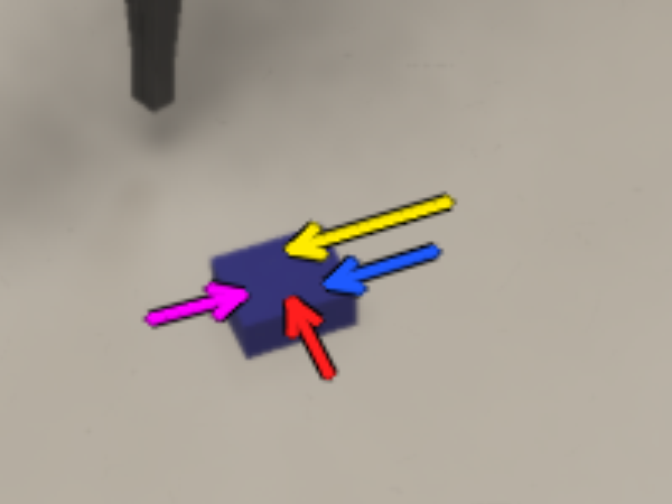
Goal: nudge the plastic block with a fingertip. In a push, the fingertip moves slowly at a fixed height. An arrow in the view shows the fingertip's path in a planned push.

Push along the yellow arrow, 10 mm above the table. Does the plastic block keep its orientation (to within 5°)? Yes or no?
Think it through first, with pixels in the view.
The push goes from (447, 201) to (292, 249).
In the view, it goes mostly left.
The center of mass is at (284, 291). Projected to the push's height, it's at (283, 285).
The push's line passes above the center of mass.
Pushing left, above the center of mass, turns it counterclockwise.
Answer: No
